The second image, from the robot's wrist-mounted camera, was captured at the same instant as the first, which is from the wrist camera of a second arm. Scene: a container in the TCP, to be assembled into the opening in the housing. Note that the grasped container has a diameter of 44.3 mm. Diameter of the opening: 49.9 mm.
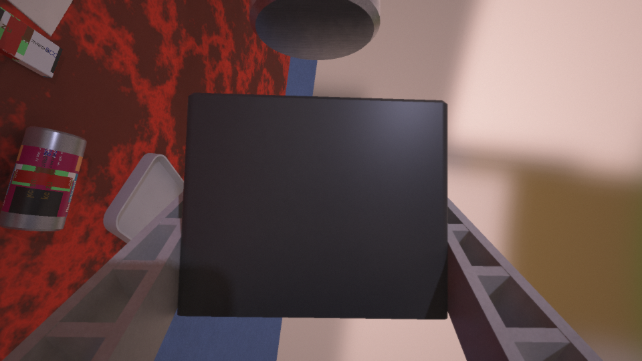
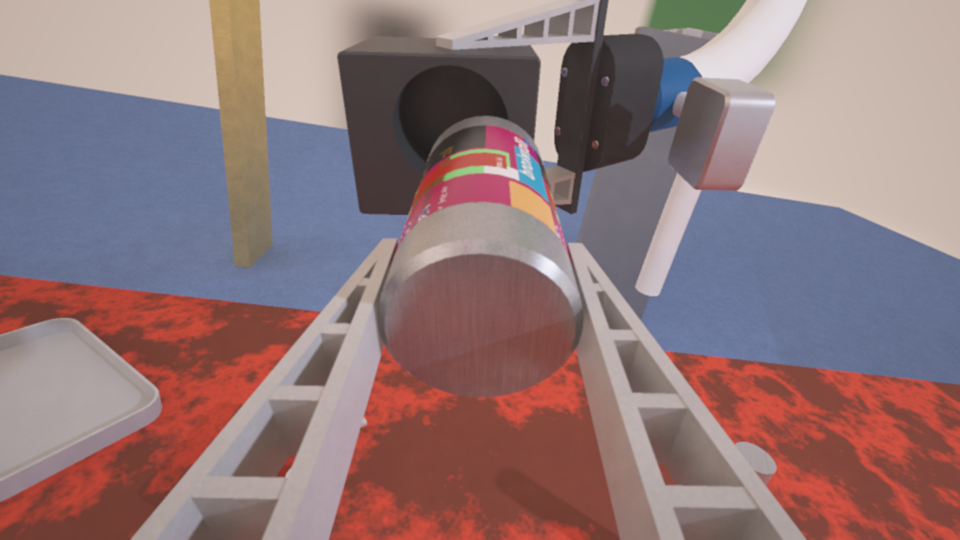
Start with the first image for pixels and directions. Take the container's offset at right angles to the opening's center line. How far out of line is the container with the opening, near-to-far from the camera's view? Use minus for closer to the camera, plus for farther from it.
-15.3 mm
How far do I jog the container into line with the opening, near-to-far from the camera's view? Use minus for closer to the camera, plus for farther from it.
+15.3 mm
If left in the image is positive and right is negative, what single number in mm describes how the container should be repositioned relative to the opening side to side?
-8.4 mm
